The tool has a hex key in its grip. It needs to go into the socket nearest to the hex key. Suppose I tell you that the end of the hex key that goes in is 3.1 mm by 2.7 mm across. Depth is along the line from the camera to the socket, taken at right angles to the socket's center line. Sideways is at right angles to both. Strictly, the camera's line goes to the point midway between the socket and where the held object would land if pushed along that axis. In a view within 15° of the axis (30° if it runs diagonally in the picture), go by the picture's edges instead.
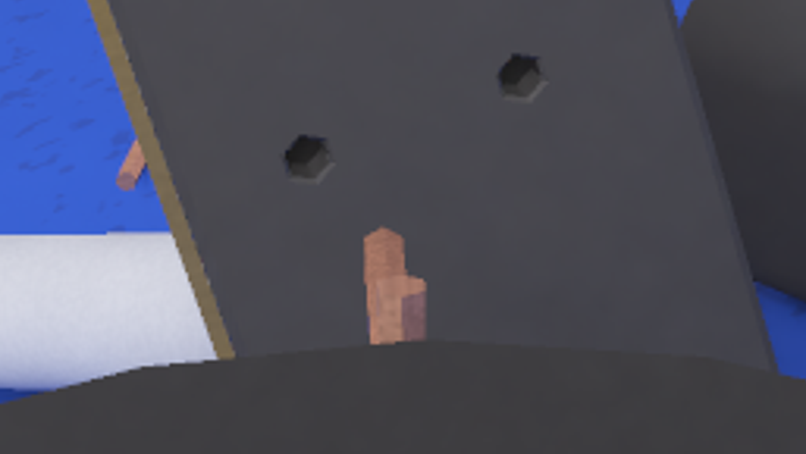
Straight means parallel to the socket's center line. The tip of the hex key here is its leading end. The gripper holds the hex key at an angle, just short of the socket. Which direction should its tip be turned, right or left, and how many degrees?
Left, 10 degrees

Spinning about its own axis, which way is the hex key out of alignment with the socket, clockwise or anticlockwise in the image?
It's out clockwise.

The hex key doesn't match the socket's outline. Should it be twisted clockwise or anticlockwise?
anticlockwise

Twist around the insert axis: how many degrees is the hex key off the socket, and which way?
17°, clockwise

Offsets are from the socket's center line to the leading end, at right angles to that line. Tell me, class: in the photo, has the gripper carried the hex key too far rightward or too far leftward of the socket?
It has carried it too far rightward.

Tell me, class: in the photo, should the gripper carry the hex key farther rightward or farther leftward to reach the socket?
It should carry it farther leftward.
